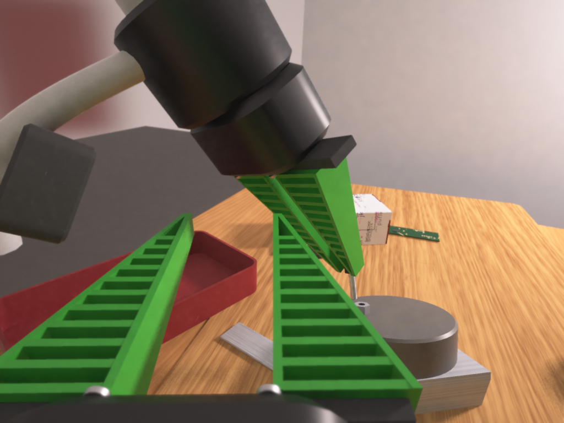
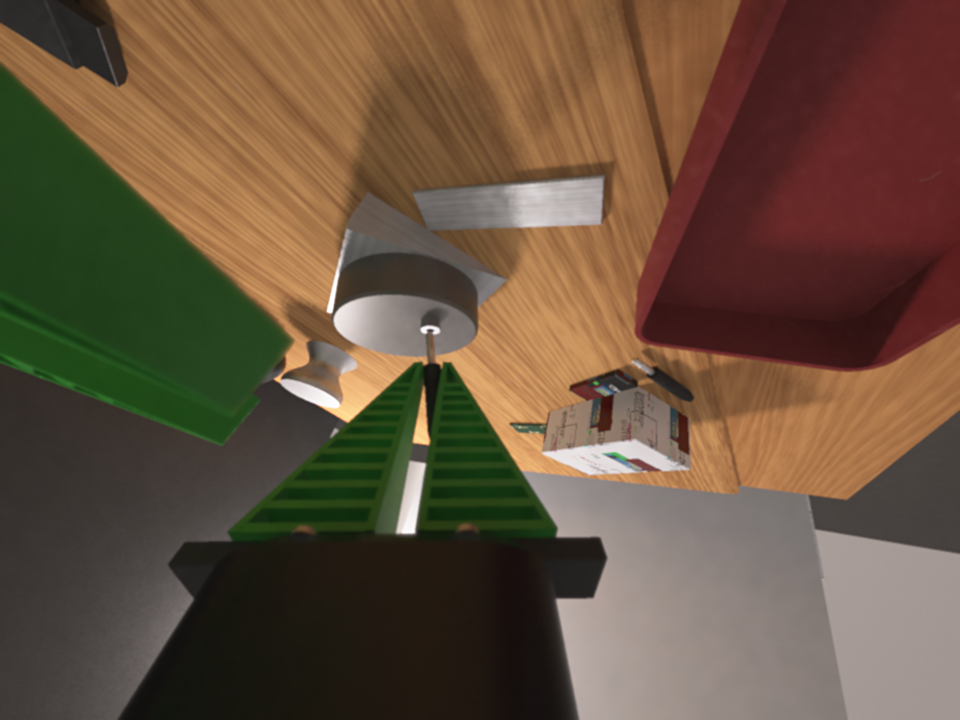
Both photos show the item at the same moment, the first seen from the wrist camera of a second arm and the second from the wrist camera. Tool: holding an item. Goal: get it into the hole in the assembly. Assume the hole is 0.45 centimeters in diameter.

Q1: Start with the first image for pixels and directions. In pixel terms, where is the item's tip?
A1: (354, 299)

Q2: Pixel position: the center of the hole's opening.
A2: (361, 304)

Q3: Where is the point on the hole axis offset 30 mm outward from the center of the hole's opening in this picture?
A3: (361, 260)

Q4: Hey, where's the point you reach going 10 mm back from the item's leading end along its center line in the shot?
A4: (352, 284)

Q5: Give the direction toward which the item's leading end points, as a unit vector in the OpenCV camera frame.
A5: [0.11, 0.99, 0.01]

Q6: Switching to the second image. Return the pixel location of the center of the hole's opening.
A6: (430, 330)

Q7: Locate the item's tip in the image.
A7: (429, 332)

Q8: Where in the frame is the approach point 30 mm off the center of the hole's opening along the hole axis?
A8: (427, 385)

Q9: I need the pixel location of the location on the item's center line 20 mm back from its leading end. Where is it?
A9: (432, 370)

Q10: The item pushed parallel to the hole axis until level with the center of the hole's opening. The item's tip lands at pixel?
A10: (429, 324)

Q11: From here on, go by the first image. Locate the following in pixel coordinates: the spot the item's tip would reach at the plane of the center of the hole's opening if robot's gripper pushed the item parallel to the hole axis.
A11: (354, 306)

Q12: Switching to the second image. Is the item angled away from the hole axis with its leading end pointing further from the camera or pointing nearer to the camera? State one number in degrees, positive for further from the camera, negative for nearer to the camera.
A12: 2

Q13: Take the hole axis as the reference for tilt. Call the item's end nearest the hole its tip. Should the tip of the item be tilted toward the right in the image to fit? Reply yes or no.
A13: yes

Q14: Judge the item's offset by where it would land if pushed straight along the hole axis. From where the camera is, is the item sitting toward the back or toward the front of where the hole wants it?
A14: front

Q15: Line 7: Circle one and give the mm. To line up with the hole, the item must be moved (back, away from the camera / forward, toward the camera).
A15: Back, away from the camera, 7 mm

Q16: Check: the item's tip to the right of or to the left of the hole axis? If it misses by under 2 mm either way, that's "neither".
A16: neither

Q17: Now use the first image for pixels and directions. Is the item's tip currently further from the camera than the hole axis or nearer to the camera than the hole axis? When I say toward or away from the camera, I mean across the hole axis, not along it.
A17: nearer

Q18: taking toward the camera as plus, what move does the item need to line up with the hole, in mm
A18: -5 mm
